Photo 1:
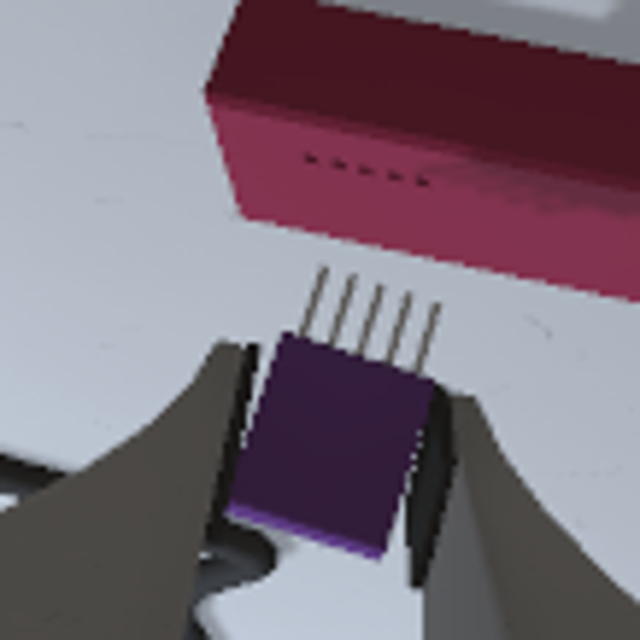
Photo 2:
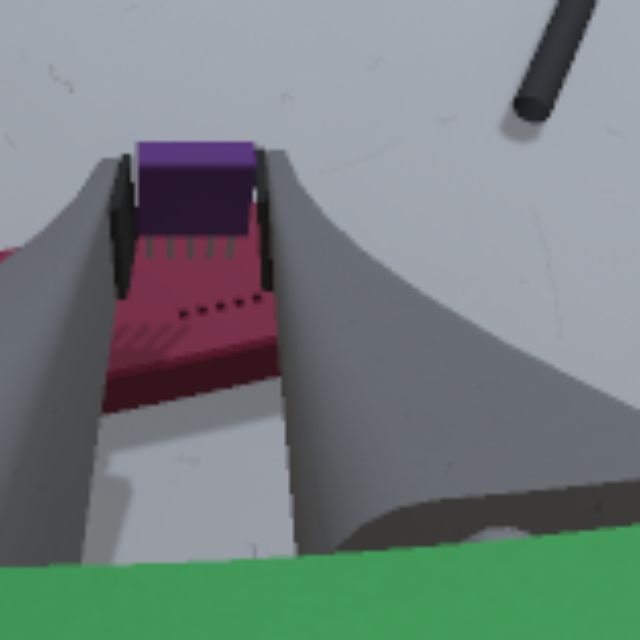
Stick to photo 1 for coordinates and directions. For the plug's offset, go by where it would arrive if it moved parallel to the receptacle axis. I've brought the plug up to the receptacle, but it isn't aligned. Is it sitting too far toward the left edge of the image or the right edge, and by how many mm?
The right edge, 4.3 mm

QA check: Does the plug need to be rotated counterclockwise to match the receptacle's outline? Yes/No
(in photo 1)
Yes

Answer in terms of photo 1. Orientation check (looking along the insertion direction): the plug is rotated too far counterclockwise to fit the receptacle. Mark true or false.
False

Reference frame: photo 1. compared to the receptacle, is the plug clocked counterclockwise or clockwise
clockwise

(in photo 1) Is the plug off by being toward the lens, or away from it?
Away from the lens, 2.7 mm.
